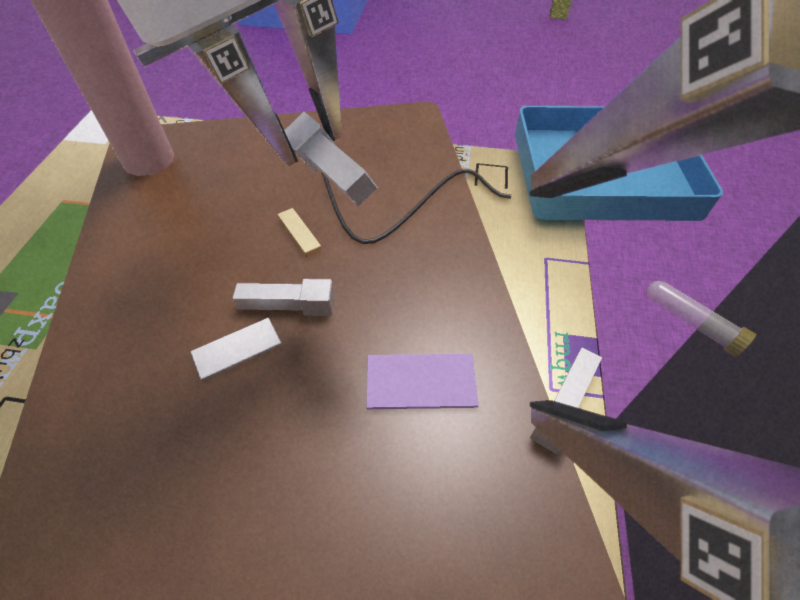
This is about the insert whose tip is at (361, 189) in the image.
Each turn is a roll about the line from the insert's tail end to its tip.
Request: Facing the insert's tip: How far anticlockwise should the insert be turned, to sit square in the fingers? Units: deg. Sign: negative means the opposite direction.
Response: -16
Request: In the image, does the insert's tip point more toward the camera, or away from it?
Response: Toward
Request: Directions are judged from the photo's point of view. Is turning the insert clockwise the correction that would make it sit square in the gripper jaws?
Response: Yes
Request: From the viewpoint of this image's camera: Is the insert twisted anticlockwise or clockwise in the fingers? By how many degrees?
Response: 16 degrees anticlockwise
